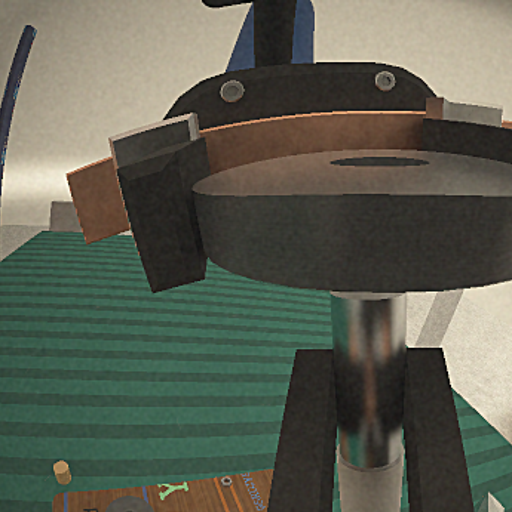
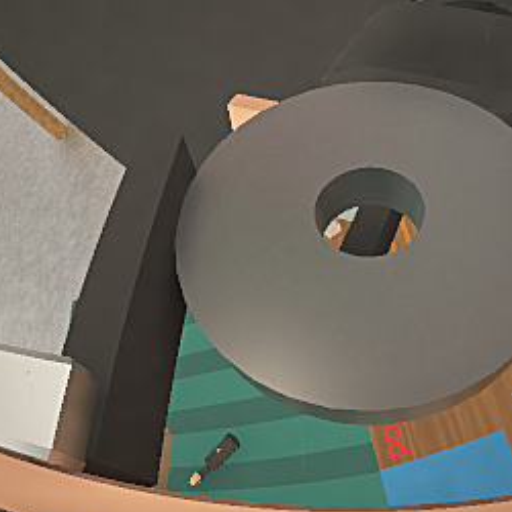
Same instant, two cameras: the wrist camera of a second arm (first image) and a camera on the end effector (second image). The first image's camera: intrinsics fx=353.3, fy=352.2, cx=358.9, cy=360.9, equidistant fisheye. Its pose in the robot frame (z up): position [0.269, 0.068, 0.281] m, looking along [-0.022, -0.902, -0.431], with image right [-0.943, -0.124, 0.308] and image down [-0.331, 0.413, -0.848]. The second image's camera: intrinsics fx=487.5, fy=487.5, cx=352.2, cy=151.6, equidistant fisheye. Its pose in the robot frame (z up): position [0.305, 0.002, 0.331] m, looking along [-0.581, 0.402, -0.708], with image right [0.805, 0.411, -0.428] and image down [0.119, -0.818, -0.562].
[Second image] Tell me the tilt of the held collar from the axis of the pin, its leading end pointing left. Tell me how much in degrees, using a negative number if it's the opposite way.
4
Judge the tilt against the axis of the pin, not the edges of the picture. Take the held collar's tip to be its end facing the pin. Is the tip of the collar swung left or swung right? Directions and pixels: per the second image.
It's swung left.
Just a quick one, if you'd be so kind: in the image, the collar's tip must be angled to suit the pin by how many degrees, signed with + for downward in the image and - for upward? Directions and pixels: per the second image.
-13°
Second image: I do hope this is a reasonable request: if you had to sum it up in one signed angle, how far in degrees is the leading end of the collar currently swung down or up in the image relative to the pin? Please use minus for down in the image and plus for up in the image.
-13°
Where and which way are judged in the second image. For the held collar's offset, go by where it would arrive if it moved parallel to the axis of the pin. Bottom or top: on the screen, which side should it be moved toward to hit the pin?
bottom
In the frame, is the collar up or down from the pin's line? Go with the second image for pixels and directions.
It's up from the line in the frame.
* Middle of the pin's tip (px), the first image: (368, 290)
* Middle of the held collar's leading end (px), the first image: (380, 217)
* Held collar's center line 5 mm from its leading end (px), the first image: (379, 181)
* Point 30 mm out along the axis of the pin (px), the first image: (364, 102)
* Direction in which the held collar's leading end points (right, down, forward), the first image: [0.03, 0.78, 0.62]
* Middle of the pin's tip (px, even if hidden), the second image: (379, 304)
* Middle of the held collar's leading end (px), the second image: (371, 244)
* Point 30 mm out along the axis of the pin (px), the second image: (351, 238)
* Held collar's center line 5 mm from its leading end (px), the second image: (370, 223)
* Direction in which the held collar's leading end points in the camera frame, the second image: [0.06, 0.68, 0.73]
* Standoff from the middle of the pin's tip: 12 mm
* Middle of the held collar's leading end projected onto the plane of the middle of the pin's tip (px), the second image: (379, 269)
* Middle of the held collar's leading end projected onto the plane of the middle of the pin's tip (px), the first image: (380, 298)
